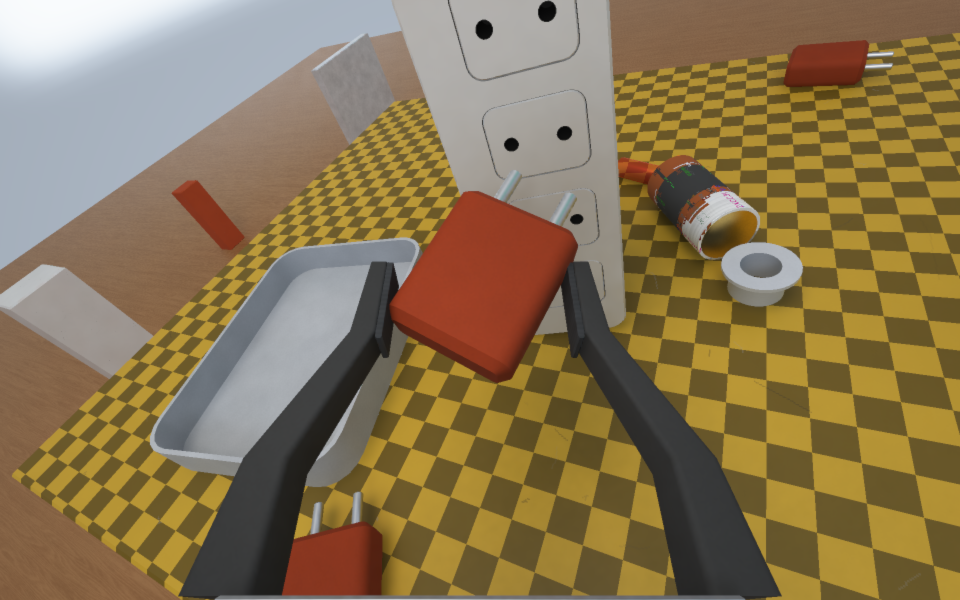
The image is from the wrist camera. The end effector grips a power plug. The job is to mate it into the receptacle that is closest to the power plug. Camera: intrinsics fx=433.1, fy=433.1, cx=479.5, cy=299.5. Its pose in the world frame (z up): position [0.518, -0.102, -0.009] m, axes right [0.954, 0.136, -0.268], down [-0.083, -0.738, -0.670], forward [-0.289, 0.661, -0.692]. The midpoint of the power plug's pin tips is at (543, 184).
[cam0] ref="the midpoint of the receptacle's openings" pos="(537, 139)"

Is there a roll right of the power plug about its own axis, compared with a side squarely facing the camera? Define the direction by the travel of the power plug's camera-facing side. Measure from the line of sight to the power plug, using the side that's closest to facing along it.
no
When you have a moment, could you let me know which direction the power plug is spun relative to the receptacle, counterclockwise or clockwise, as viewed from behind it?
Clockwise
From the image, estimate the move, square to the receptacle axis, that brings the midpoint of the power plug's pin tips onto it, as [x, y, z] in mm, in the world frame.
[-1.6, -0.1, 2.3]
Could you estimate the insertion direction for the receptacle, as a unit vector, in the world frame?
[-0.05, 1.00, 0.00]
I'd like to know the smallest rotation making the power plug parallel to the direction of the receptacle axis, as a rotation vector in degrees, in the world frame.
[-13, -1, 29]
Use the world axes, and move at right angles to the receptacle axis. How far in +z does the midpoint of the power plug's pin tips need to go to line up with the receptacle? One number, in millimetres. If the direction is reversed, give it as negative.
2.3
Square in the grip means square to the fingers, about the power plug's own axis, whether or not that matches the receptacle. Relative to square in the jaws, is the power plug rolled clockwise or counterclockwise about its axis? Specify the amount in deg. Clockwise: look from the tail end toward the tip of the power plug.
counterclockwise, 4 degrees
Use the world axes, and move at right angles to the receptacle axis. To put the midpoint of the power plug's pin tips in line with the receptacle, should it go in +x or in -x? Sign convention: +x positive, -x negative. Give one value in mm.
-1.6
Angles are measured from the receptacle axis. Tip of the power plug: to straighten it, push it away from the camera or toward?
Away
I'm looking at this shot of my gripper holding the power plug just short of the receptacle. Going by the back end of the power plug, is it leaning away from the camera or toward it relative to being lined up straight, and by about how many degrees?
Away from the camera, 19°
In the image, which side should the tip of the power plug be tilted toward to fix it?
Left
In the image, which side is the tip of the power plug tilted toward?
Right
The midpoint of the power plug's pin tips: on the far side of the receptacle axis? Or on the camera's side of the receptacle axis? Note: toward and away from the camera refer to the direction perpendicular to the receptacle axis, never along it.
far side
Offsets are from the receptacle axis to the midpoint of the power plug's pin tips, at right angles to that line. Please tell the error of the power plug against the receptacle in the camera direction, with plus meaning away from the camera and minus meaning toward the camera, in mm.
+2.0 mm
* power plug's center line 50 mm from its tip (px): (466, 316)
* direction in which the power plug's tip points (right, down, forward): [0.48, -0.82, 0.30]
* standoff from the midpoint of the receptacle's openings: 26.3 mm
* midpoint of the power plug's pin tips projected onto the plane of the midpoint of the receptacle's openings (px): (543, 144)
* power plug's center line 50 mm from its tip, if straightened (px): (545, 300)
